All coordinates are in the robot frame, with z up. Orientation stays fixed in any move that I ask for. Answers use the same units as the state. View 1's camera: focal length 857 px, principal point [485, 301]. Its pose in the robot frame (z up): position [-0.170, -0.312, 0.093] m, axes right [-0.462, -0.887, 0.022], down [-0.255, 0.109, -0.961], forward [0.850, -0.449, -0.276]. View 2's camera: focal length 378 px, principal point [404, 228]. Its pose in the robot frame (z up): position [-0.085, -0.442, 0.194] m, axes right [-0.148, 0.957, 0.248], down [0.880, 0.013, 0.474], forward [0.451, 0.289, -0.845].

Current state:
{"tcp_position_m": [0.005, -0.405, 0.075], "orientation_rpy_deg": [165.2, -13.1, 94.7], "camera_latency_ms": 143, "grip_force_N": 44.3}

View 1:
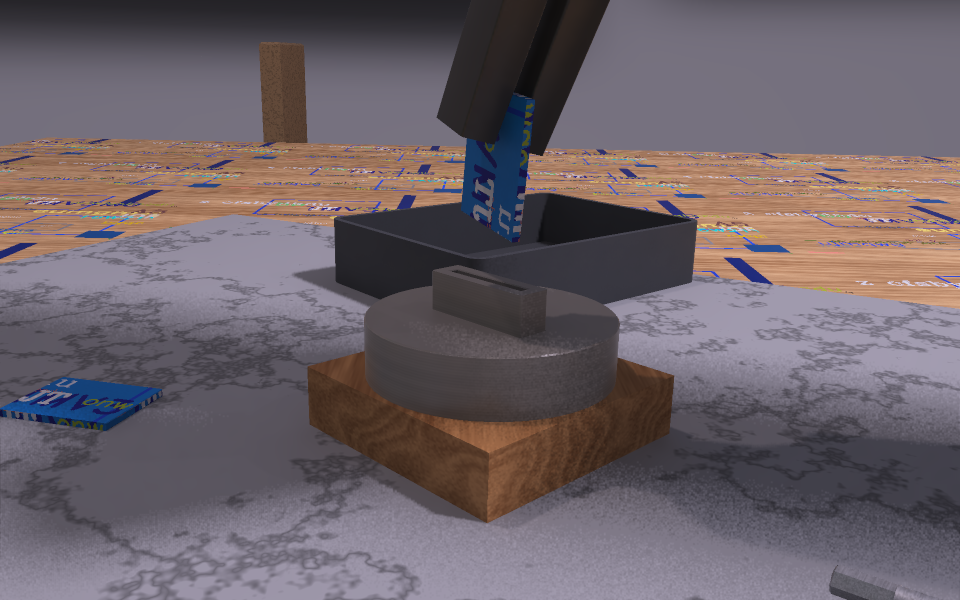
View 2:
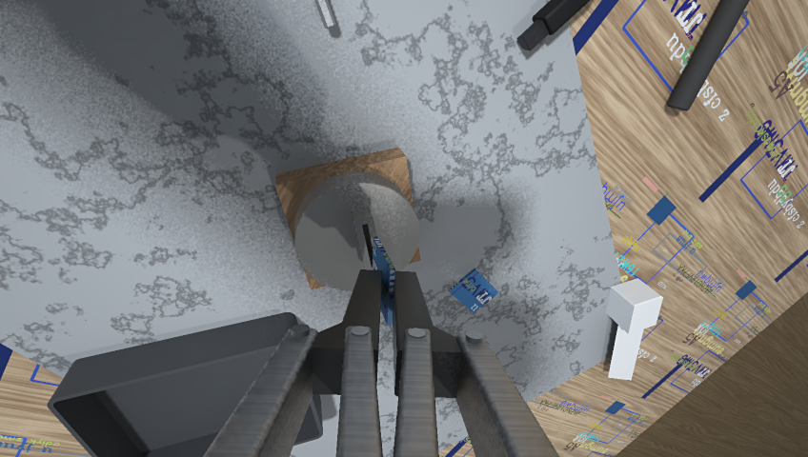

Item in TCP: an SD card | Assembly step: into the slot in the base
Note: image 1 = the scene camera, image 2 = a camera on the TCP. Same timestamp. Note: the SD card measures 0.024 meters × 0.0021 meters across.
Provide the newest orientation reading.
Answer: [165.2, -13.1, 94.7]
